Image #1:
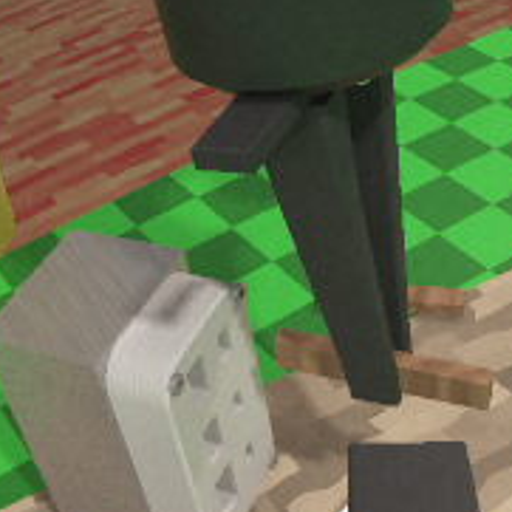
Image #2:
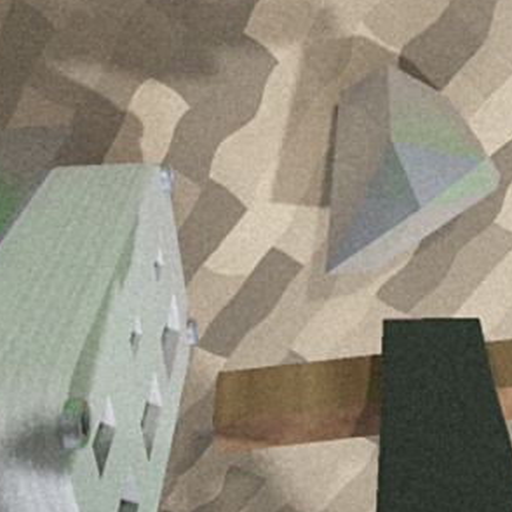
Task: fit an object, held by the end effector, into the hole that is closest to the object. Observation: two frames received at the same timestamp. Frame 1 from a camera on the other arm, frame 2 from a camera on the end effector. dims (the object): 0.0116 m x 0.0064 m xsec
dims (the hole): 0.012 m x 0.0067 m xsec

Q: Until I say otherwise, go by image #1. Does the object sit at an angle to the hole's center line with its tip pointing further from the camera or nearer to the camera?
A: Nearer
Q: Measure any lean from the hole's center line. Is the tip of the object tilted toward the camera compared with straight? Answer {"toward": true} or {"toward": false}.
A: {"toward": true}
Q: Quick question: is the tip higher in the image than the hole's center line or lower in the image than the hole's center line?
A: Higher
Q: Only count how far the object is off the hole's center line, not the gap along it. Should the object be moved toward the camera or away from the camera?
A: toward the camera
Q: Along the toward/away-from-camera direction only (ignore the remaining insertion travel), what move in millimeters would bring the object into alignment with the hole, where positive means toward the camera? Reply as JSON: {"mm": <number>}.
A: {"mm": 2}
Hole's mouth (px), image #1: (224, 344)
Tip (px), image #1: (279, 347)
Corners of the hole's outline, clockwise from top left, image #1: (226, 323), (232, 350), (223, 364), (217, 337)
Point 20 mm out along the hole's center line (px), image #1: (281, 357)
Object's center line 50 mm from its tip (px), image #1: (433, 379)
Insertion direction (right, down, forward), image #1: [-0.92, -0.22, 0.32]
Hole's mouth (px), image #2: (104, 436)
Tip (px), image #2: (218, 411)
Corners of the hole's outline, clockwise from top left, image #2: (108, 394), (116, 427), (100, 480), (91, 446)
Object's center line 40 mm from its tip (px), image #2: (477, 382)
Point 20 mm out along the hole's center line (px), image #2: (235, 427)
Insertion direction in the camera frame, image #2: [-1.00, 0.06, -0.04]
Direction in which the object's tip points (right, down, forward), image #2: [-0.99, 0.11, -0.04]
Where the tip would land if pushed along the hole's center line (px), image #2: (100, 419)
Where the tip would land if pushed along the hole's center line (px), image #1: (229, 336)
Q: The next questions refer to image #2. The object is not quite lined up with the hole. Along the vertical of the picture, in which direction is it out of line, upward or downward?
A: Upward
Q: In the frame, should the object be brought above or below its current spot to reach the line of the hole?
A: Below
